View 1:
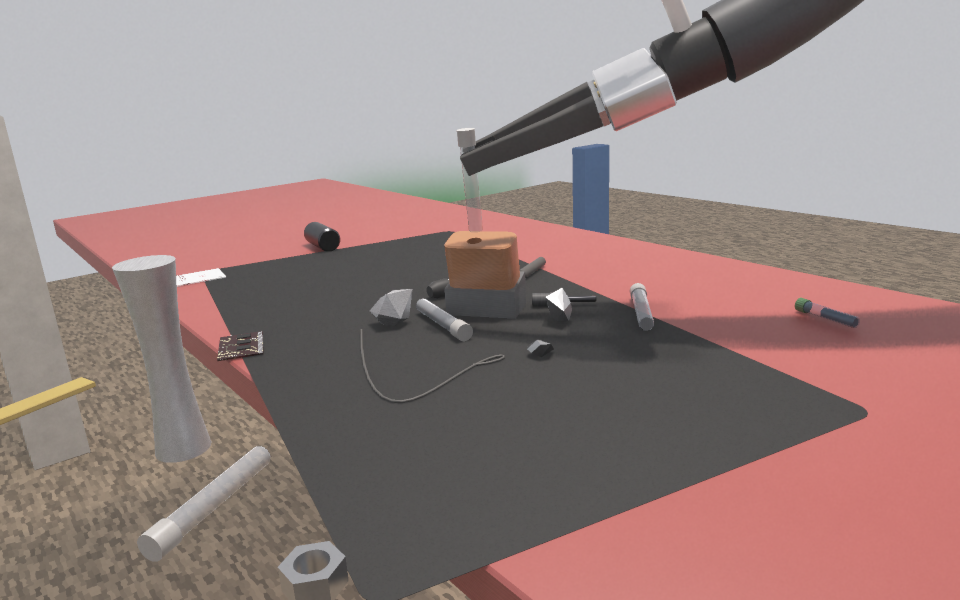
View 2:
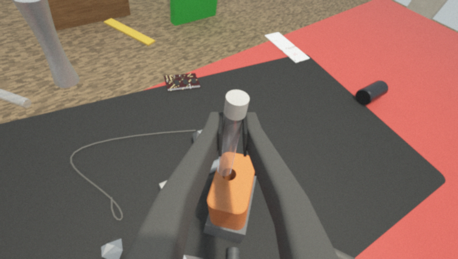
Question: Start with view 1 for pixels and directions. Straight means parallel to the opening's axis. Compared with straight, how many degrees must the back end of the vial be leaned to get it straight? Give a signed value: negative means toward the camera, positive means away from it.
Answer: -7°
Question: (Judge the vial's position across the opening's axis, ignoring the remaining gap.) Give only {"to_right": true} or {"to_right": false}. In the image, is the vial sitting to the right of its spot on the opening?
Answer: {"to_right": true}
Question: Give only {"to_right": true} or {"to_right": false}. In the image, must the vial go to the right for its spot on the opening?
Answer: {"to_right": false}
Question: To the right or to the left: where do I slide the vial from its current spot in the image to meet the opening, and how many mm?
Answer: To the left, 2.6 mm
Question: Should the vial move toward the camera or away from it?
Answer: away
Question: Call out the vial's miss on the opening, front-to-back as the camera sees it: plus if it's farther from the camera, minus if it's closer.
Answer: -4.6 mm
